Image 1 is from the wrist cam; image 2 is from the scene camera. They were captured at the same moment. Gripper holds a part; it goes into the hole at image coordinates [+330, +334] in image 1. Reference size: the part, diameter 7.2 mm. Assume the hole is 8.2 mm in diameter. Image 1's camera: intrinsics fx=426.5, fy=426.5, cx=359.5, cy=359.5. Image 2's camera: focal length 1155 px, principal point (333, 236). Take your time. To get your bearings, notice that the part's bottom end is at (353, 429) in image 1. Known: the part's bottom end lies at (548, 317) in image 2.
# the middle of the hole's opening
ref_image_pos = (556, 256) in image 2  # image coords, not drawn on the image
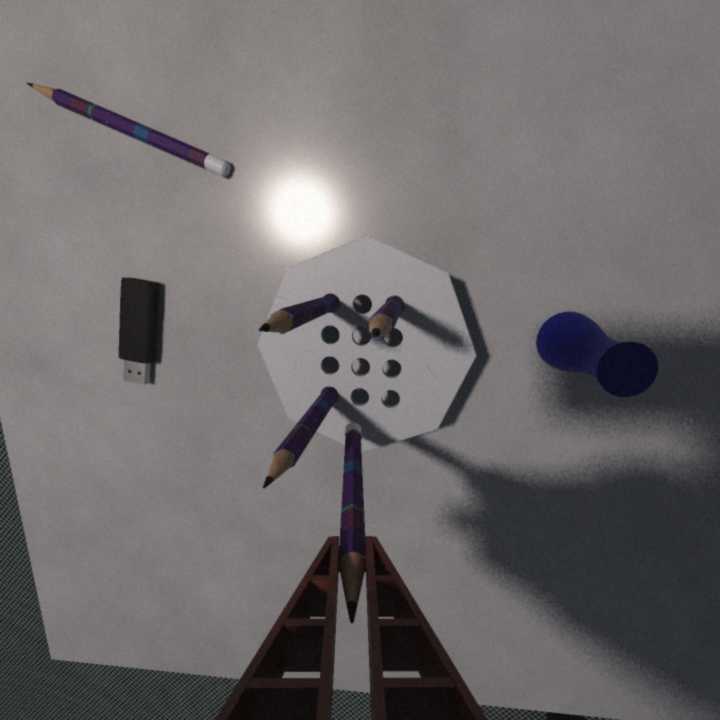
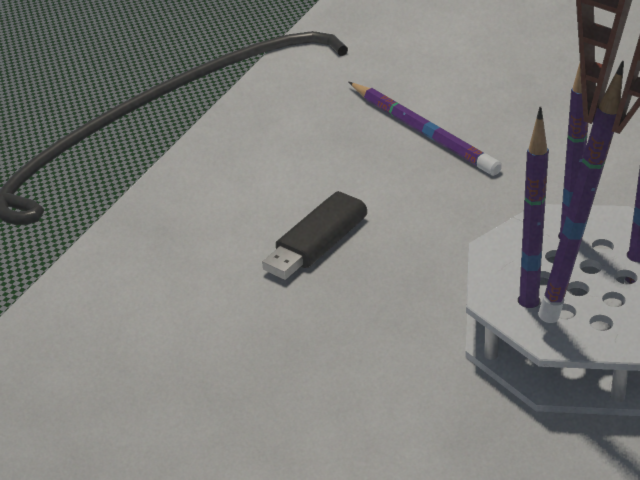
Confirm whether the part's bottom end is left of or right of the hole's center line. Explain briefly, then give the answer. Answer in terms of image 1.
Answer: Leading end at (353, 429), hole at (330, 334)
Gap along the axis ≈ 6.9 mm
Pushed straight in, it lands at (355, 423)
Its miss has a component of 24.4 px right
Scale that way ≈ 2.27 px/mm
Offset = 24.4 / 2.27 = 10.7 mm
=> right
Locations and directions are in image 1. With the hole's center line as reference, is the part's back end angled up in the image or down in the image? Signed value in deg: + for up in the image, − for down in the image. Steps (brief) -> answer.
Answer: Leading end at (353, 429)
50 mm back along its center line: (352, 484)
If it were straight, that would be at (329, 487)
The difference has a component of 3.4 px up in the image
At about 2.94 px/mm, that's 3.4 / 2.94 = 1.2 mm
Its back end leans asin(1.2 / 50) = 1° that way, so its leading end points down in the image
=> 1
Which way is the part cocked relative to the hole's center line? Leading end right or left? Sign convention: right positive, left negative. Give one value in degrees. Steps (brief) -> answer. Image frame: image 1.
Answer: Leading end at (353, 429)
50 mm back along its center line: (352, 484)
If it were straight, that would be at (329, 487)
The difference has a component of 23.4 px right
At about 3.16 px/mm, that's 23.4 / 3.16 = 7.4 mm
Its back end leans asin(7.4 / 50) = 9° that way, so its leading end points left
=> -9
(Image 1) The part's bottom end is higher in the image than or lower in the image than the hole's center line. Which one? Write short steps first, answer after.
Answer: Leading end at (353, 429), hole at (330, 334)
Gap along the axis ≈ 6.9 mm
Pushed straight in, it lands at (355, 423)
Its miss has a component of 88.2 px down in the image
Scale that way ≈ 2.23 px/mm
Offset = 88.2 / 2.23 = 39.6 mm
=> lower
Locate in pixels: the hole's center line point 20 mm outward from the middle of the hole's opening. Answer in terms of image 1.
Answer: (319, 342)
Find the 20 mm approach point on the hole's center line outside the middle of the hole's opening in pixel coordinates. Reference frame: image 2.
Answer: (559, 214)
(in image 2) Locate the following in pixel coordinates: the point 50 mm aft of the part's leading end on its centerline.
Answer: (580, 206)
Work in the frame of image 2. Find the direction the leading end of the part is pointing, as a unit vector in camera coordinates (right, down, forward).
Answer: [-0.08, 0.74, 0.66]
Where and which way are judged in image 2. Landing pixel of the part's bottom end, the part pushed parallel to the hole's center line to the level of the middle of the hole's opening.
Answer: (547, 332)
